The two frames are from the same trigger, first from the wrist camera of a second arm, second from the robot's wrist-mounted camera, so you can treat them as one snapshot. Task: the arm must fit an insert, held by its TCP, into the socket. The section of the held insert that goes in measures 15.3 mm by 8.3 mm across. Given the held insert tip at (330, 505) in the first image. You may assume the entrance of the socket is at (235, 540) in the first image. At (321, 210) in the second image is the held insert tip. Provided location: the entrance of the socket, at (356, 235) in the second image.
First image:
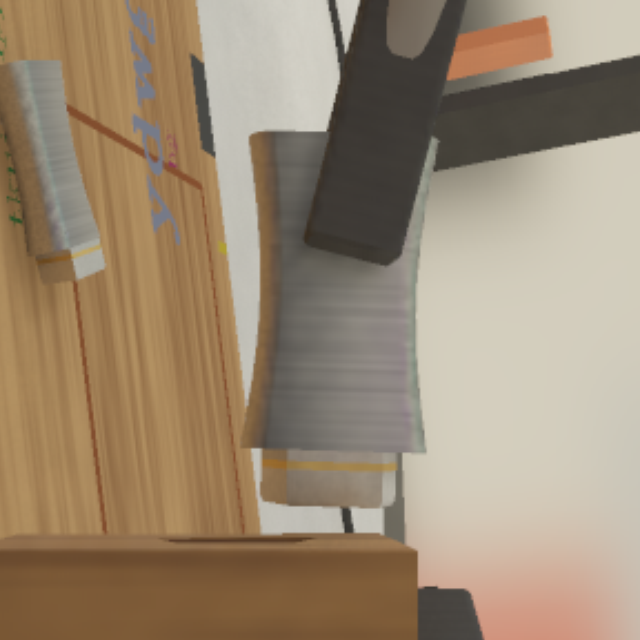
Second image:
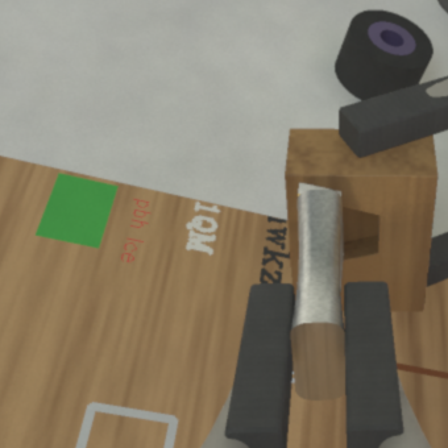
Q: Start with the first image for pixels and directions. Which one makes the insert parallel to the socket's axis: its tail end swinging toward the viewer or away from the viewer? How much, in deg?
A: away, 1°
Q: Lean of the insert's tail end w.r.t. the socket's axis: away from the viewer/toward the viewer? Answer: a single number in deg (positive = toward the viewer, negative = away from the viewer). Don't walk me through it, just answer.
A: 1
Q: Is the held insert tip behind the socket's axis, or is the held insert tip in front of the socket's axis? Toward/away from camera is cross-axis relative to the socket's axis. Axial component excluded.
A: behind
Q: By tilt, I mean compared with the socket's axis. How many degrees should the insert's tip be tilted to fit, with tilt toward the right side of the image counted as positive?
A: 2°
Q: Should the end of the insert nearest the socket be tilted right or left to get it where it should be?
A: right
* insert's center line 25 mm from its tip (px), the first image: (338, 275)
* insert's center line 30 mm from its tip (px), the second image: (319, 320)
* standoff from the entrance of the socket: 3.5 mm
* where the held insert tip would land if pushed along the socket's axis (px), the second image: (321, 198)
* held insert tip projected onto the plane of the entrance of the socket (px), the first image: (330, 536)
